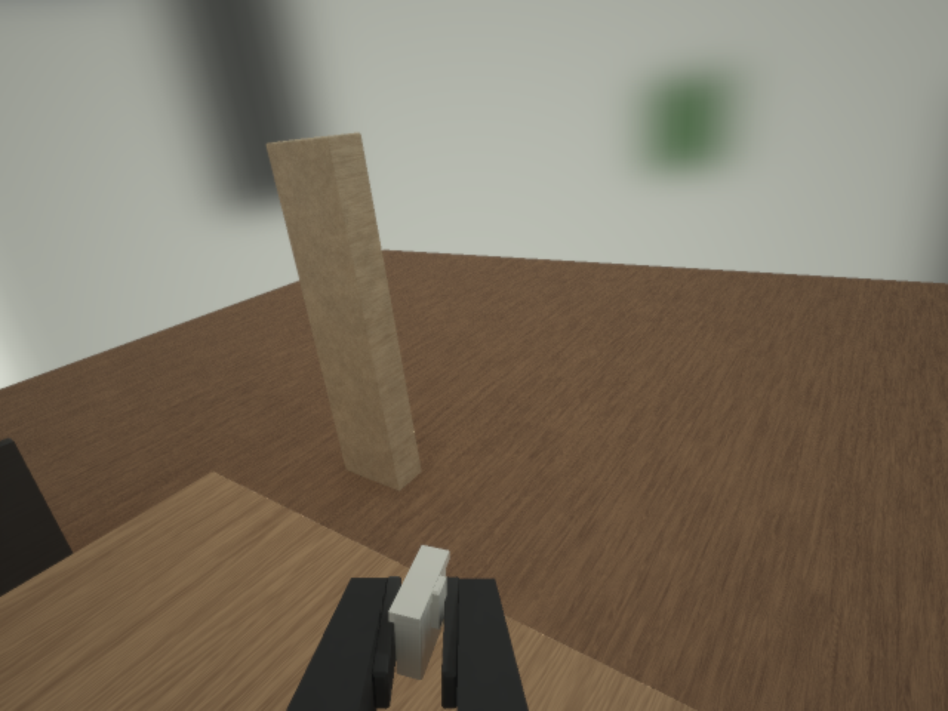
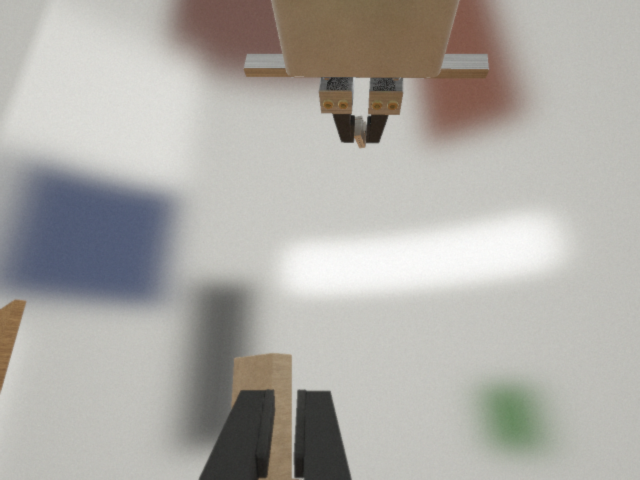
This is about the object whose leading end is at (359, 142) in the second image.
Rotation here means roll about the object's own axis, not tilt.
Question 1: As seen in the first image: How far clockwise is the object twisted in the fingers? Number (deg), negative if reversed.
16
